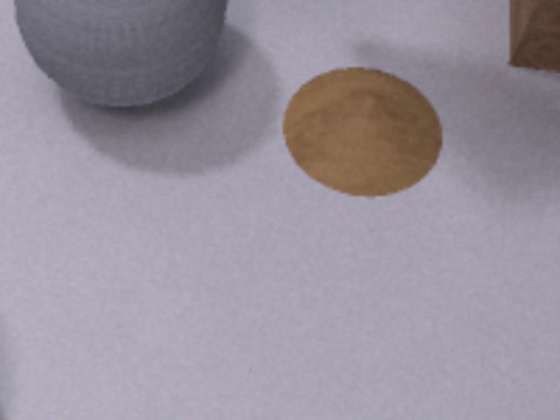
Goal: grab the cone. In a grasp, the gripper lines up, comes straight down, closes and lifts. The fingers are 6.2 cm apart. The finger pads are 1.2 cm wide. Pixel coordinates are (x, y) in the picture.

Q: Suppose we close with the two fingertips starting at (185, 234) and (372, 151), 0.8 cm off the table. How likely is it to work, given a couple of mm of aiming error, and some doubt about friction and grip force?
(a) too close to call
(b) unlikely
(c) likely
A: b
